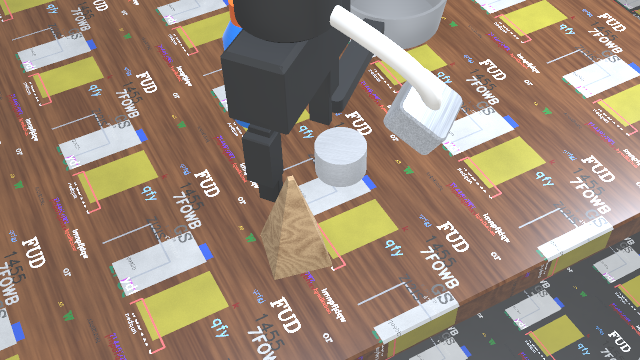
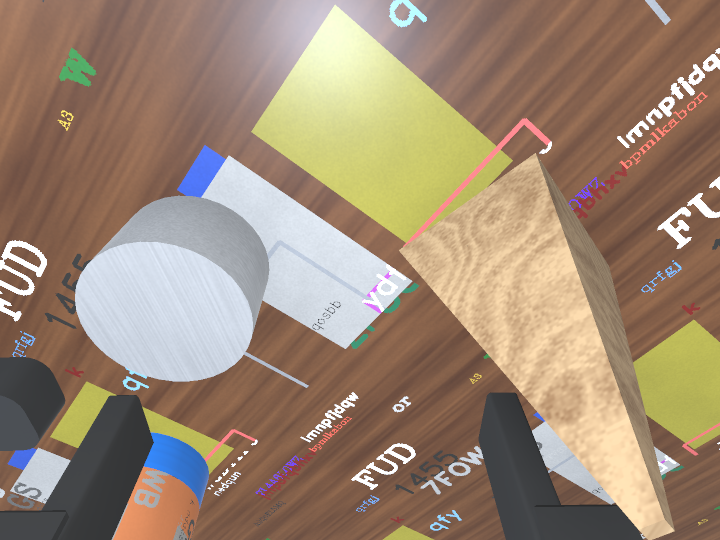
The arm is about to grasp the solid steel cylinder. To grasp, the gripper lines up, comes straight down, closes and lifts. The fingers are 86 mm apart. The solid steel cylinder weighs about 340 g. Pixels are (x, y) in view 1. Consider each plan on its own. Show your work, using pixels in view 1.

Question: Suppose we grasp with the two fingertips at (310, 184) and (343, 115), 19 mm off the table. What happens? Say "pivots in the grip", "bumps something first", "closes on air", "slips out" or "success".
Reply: Way in: a finger hits the pan at (337, 93).
Answer: bumps something first

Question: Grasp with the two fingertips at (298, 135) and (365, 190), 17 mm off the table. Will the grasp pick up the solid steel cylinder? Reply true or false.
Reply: Way in: clear.
The fingers overlap it by 11 mm from their tips.
Width at the pads: 42 mm
Once gripped, the pads press on it about 15° from head-on.
Weight: about 340 g
Center of mass: (340, 156), 13 mm horizontally from the middle of where it's gripped
The pads can hold that.
Answer: true

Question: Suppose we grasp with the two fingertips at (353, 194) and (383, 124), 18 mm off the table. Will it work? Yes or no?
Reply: Way in: clear.
The fingers overlap it by 10 mm from their tips.
They meet a corner or a slope.
That's too steep for friction to hold.
Answer: No

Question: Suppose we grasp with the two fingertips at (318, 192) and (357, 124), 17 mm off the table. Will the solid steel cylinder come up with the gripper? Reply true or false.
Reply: Way in: clear.
The fingers overlap it by 11 mm from their tips.
Width at the pads: 44 mm
Once gripped, the pads press on it head-on.
Weight: about 340 g
Center of mass: (340, 156), 0 mm horizontally from the middle of where it's gripped
The pads can hold that.
Answer: true

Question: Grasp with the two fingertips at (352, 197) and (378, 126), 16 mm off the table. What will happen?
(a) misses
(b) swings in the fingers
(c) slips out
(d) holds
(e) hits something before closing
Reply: Way in: clear.
The fingers overlap it by 12 mm from their tips.
They meet a corner or a slope.
That's too steep for friction to hold.
Answer: c

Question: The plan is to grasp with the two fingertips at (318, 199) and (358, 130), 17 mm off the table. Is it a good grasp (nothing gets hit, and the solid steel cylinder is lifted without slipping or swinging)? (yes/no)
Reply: Way in: clear.
The fingers overlap it by 11 mm from their tips.
Width at the pads: 44 mm
Once gripped, the pads press on it head-on.
Weight: about 340 g
Center of mass: (340, 156), 3 mm horizontally from the middle of where it's gripped
The pads can hold that.
Answer: yes
